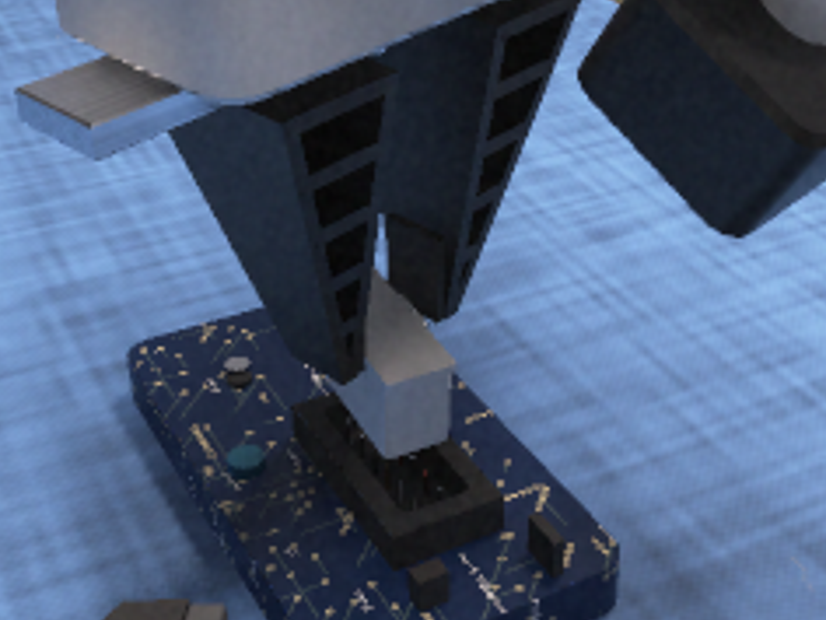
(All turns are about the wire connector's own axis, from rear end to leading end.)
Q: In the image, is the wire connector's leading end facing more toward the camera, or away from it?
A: away
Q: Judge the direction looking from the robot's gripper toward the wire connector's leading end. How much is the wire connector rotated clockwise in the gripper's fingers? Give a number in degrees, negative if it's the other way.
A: +21
